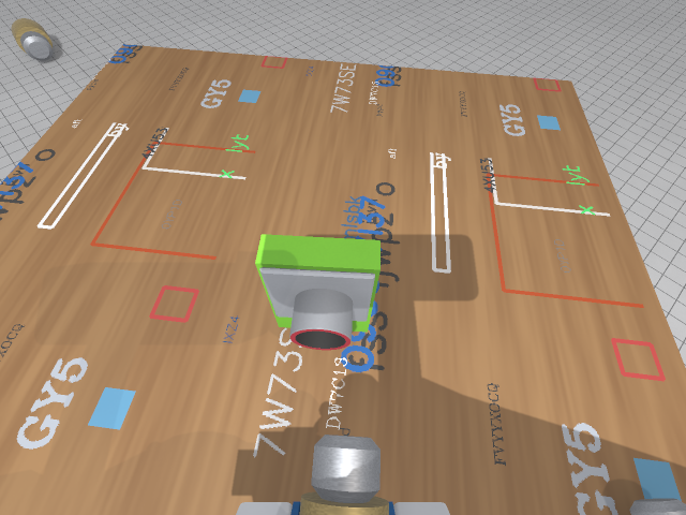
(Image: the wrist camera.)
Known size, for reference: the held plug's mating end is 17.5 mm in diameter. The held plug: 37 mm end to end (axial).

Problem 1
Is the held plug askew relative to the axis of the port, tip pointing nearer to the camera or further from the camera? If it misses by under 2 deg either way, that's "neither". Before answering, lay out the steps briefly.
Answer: If it were straight, the held plug would be seen about 84° from end-on
It's seen about 91° from end-on
Its tail end leans 91 - 84 = 7° further from the camera, so its tip points nearer to the camera
Answer: Nearer

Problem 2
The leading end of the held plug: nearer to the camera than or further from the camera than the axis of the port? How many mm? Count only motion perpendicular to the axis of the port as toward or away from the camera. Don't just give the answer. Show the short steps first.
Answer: Tip at [347, 436], port at [320, 340]
Gap along the axis ≈ 31.7 mm
Pushed straight in, it lands at [352, 324]
Its miss has a component of 17.6 px nearer to the camera
Scale that way ≈ 1.06 px/mm
Offset = 17.6 / 1.06 = 16.6 mm
Answer: Nearer, 16.6 mm

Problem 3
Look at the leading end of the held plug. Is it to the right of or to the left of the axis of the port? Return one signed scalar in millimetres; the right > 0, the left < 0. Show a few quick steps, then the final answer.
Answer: Tip at [347, 436], port at [320, 340]
Gap along the axis ≈ 31.7 mm
Pushed straight in, it lands at [352, 324]
Its miss has a component of 30.6 px to the right
Scale that way ≈ 2.97 px/mm
Offset = 30.6 / 2.97 = 10.3 mm
Answer: 10.3
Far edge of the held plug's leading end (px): [346, 435]
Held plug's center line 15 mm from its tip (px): [344, 503]
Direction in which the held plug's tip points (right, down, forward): [0.06, -0.90, 0.44]
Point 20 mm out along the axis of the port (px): [315, 399]
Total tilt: 6 deg
